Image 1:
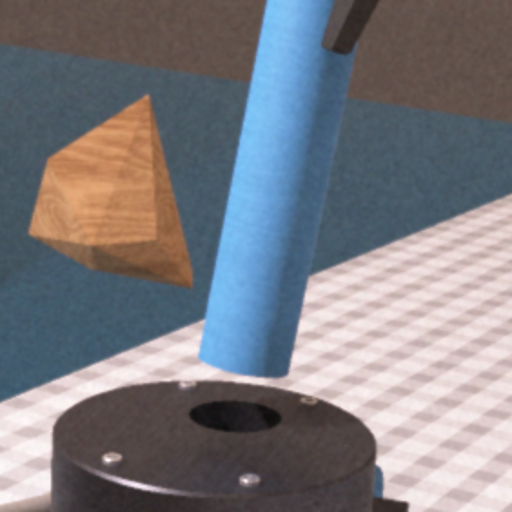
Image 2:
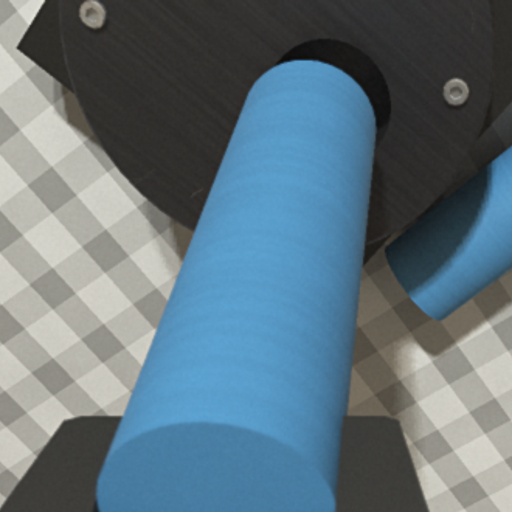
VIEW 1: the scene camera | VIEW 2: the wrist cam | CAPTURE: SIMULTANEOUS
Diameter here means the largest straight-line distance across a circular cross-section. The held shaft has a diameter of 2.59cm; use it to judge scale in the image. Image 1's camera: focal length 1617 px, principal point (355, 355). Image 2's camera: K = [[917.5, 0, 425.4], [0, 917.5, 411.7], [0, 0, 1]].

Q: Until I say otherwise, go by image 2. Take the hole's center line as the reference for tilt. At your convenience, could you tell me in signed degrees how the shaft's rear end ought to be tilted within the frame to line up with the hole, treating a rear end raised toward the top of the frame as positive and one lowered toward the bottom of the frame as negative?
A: +9°
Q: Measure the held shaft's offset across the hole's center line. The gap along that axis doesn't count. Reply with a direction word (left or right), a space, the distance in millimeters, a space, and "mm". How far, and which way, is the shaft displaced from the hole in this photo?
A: left 2 mm
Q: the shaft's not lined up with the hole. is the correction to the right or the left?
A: to the right
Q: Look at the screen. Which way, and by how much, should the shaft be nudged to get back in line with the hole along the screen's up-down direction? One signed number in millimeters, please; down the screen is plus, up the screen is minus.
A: -1 mm
